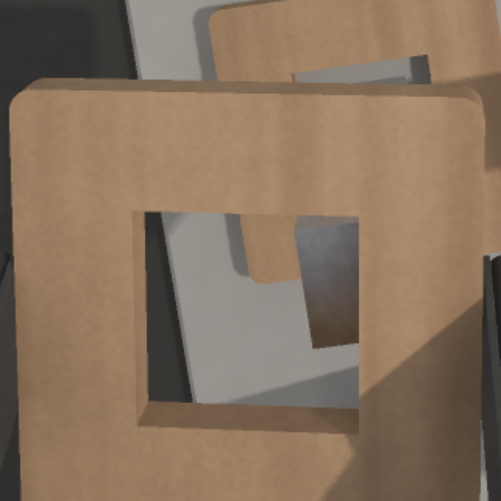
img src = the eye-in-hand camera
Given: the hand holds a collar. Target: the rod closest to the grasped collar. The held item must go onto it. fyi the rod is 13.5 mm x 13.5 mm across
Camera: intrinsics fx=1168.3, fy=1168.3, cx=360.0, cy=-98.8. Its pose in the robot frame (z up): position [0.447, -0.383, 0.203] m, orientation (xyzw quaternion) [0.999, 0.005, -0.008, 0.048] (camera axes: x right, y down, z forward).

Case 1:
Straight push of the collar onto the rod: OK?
No. Swing the collar's tail end 2.6° to the right, pivoting on its leading end. Turn it 8.5° anticlockwise, as seen from its tail end. Move the collar 11 mm to the right. Then guide it straight on.
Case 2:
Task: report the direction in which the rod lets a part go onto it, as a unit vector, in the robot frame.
[0.00, 0.00, -1.00]
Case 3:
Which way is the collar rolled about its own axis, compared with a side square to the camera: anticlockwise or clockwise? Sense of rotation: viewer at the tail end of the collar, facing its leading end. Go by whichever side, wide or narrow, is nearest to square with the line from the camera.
anticlockwise
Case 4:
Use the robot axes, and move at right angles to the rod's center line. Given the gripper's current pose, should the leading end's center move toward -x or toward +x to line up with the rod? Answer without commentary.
+x
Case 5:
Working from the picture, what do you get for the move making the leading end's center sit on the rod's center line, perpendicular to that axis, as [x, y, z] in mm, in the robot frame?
[10.9, -2.8, 0.0]
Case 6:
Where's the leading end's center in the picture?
[253, 301]
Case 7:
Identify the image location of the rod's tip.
[364, 282]
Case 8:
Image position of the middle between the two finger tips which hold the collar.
[253, 293]
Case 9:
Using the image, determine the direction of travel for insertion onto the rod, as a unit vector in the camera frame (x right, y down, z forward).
[0.02, -0.09, 1.00]
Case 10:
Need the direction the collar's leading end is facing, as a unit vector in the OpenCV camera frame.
[0.06, -0.11, 0.99]
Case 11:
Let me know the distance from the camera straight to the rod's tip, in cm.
13.3 cm
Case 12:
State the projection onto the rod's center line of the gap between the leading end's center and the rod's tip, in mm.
11
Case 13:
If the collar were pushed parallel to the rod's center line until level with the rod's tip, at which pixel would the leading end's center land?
[264, 256]
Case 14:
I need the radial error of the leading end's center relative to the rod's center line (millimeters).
11
